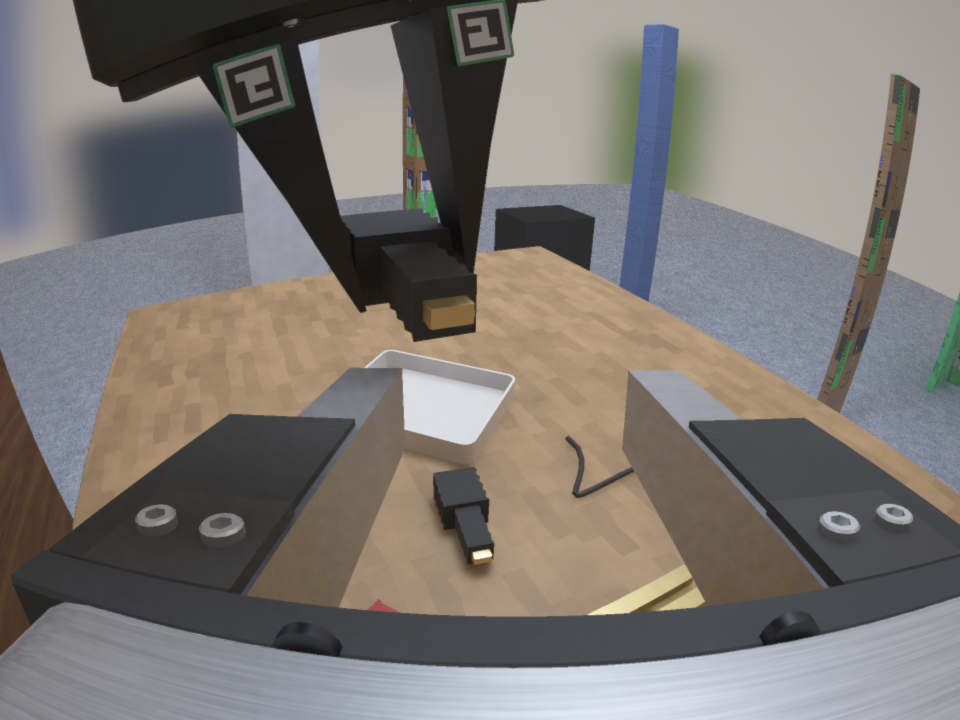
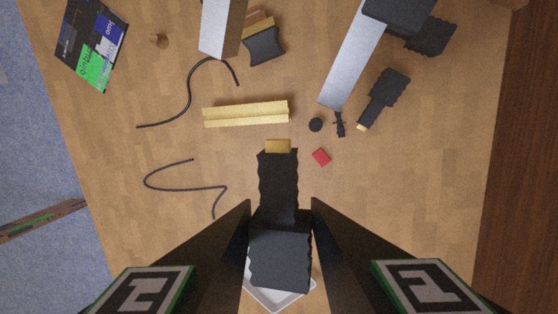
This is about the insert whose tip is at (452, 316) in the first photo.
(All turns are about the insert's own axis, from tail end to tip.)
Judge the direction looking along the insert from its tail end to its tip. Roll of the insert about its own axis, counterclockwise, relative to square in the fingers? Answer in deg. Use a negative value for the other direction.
12.6
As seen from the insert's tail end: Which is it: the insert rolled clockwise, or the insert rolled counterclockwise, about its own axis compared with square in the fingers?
counterclockwise
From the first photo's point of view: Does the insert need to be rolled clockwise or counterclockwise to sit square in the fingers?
counterclockwise
